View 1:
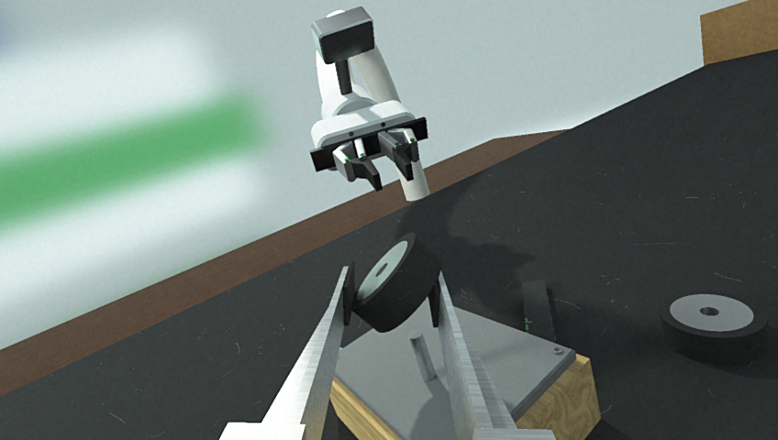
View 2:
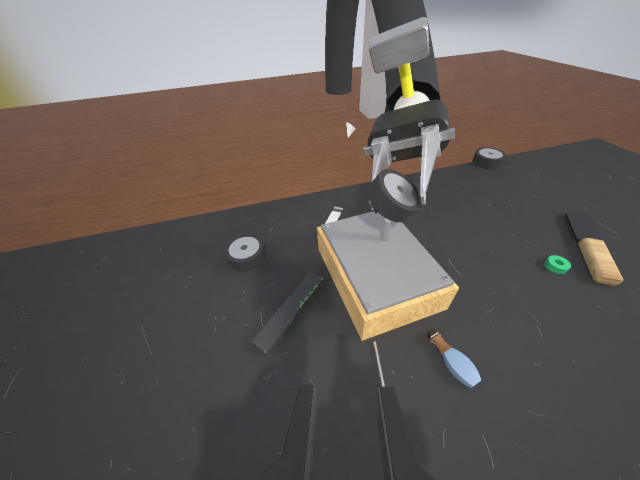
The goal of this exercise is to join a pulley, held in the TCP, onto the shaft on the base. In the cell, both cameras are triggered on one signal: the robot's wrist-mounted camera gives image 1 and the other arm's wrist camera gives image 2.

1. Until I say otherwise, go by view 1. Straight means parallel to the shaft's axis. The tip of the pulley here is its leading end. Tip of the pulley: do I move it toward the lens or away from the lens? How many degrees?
Away from the lens, 6°

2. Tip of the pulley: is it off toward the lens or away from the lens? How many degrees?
Toward the lens, 6°

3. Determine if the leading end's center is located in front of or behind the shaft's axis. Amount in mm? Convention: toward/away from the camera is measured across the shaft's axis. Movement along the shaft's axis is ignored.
0.3 mm behind

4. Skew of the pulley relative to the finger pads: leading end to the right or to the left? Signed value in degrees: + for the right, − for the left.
+49

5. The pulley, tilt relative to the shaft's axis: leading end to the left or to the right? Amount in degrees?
30° right
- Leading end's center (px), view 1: (409, 293)
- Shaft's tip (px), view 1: (415, 334)
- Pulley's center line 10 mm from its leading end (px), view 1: (393, 279)
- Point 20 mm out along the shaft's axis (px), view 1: (403, 298)
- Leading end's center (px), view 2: (388, 201)
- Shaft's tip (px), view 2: (388, 220)
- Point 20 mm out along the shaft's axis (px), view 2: (391, 203)
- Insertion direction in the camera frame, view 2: [0.04, 0.71, 0.70]
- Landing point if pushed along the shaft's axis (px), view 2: (384, 220)
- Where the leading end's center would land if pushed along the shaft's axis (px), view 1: (421, 331)

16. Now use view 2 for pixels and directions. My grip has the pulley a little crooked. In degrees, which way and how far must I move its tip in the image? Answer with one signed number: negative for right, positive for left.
-30°
